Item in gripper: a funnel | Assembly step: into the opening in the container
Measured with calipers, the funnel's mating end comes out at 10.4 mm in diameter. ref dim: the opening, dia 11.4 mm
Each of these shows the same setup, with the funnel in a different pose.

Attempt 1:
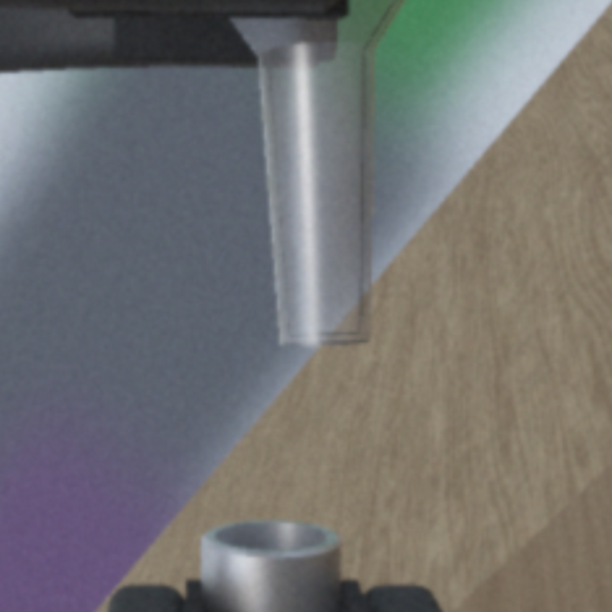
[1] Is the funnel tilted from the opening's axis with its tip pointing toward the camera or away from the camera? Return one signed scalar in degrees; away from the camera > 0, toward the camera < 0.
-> -2
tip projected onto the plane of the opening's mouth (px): [322, 547]

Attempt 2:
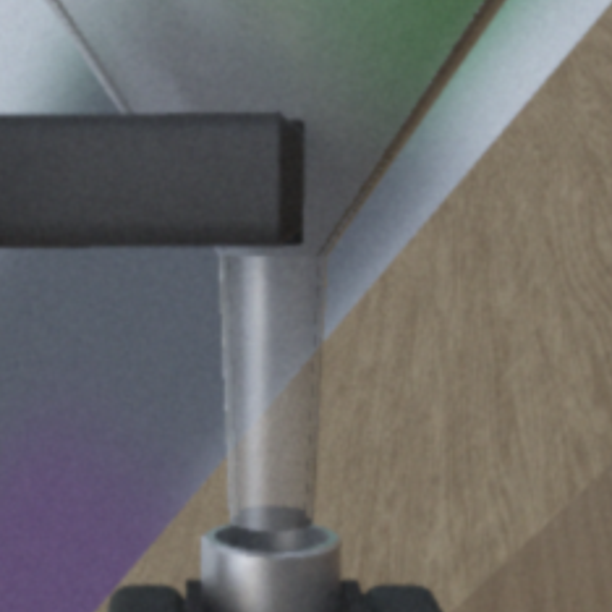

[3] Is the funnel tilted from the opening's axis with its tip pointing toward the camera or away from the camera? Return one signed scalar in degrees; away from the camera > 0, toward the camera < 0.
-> 0
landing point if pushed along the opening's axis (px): [271, 535]
